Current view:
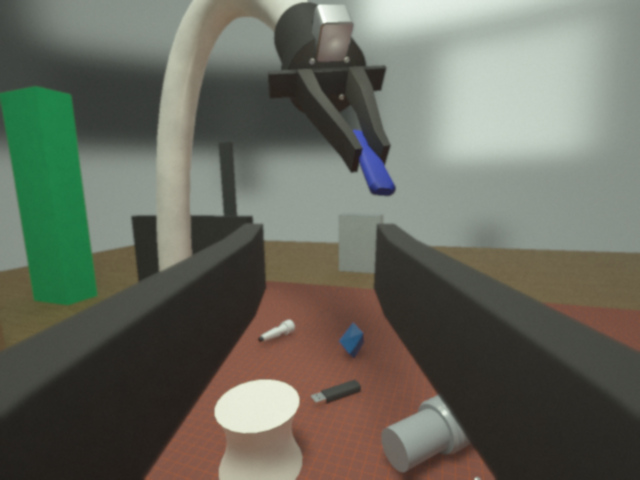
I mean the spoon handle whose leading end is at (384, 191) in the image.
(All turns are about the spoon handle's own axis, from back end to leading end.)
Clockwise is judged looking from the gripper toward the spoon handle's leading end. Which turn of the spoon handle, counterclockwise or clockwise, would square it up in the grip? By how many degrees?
clockwise, 7°
